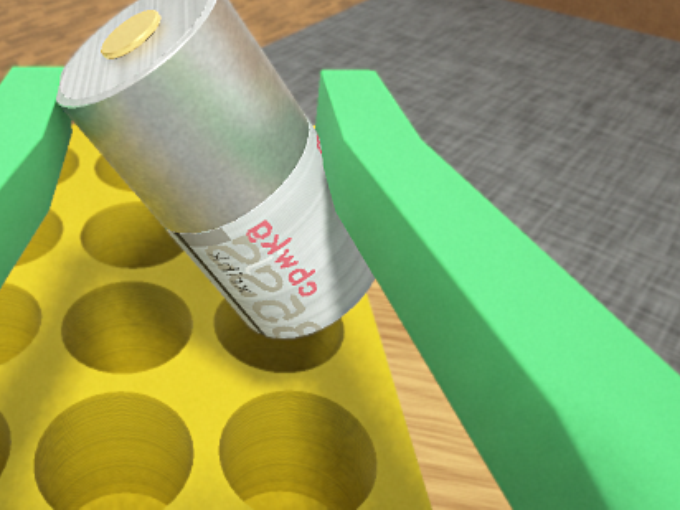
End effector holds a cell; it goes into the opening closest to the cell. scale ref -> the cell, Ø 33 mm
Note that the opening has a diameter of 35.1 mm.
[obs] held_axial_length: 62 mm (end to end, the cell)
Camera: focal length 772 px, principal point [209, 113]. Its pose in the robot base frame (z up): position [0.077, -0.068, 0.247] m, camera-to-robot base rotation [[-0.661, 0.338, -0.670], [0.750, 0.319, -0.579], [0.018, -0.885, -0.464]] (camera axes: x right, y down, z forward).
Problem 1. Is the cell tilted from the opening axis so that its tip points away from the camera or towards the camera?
away
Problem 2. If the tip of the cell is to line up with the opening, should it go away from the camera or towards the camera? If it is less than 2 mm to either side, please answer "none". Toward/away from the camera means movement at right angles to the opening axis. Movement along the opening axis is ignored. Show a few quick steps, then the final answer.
Tip at [308, 268], opening at [297, 452]
Gap along the axis ≈ 47.1 mm
Pushed straight in, it lands at [292, 431]
Its miss has a component of 19.2 px away from the camera
Scale that way ≈ 3.67 px/mm
Offset = 19.2 / 3.67 = 5.2 mm
Answer: towards
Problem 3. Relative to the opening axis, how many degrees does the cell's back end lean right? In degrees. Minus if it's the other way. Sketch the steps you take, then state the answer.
Tip at [308, 268]
50 mm back along its center line: [169, 85]
If it were straight, that would be at [331, 36]
The difference has a component of 153.8 px left
At about 5.82 px/mm, that's 153.8 / 5.82 = 26.4 mm
Its back end leans asin(26.4 / 50) = 32° that way, so its tip points right
Answer: -32
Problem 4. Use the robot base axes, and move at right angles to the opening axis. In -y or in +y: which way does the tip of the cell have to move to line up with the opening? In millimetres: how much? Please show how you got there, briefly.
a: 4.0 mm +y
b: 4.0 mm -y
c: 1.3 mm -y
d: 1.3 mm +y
Move right ≈ 1.5 mm, along [-0.52, 0.86, 0.00]
Move away from the camera ≈ -5.2 mm, along [-0.86, -0.52, 0.00]
y: 1.5 × 0.86 + -5.2 × -0.52 = 4.0 mm
Answer: a
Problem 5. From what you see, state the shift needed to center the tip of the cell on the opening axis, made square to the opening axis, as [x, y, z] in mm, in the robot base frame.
[3.7, 4.0, 0.0]
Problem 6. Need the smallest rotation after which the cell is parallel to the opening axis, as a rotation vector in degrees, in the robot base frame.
[-23, -25, 0]
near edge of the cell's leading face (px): [309, 335]
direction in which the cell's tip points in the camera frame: [0.53, 0.72, 0.45]
